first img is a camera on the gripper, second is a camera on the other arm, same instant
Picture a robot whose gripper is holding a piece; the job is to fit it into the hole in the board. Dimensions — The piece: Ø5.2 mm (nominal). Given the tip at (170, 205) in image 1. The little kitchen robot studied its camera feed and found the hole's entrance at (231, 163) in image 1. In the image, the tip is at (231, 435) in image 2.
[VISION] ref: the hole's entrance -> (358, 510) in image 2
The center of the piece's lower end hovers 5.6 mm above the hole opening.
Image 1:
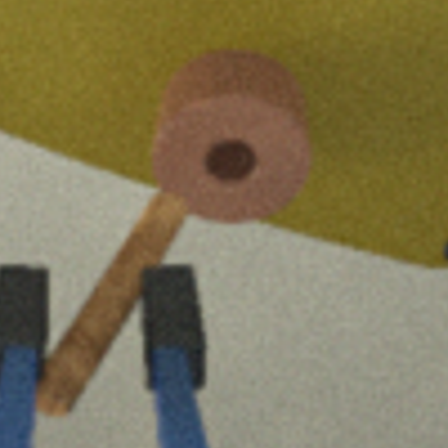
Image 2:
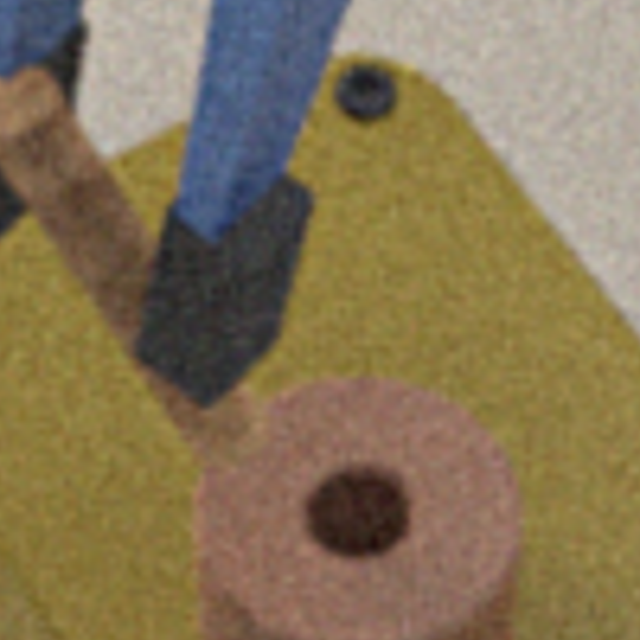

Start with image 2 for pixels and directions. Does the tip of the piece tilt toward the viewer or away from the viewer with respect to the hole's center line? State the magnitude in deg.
4° toward

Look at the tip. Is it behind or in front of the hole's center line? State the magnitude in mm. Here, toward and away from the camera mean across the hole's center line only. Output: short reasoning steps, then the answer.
Image 2: tip at (231, 435), hole at (358, 510)
Image 1: tip at (170, 205), hole at (231, 163)
Let g be the gap along the axis, d the offset away from image 2's camera, and s the offset to the right in image 2
s ≈ -7.9 mm
In image 2 it looks 4.6 mm out along the axis: 0.52 g + 0.85 d + 0.02 s = 4.6
In image 1 it looks 5.7 mm out along the axis: 0.54 g - 0.67 d - 0.51 s = 5.7
Solving: g = 5.7 mm, d = 2.1 mm
=> 2.1 mm behind

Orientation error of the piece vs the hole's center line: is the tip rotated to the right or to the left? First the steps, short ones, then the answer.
Tip at (231, 435)
30 mm back along its center line: (41, 146)
If it were straight, that would be at (221, 149)
The difference has a component of 181.1 px to the left
At about 17.64 px/mm, that's 181.1 / 17.64 = 10.3 mm
Its back end leans asin(10.3 / 30) = 20° that way, so its tip points to the right
=> right
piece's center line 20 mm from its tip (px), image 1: (104, 314)
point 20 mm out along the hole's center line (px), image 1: (228, 254)
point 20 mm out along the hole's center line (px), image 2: (360, 333)
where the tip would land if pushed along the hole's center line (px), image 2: (232, 483)
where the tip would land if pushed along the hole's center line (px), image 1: (173, 181)

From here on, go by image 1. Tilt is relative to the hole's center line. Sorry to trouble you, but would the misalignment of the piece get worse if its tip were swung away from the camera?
No

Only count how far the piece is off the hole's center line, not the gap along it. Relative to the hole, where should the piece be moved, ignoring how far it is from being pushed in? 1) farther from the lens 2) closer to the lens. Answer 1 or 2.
2
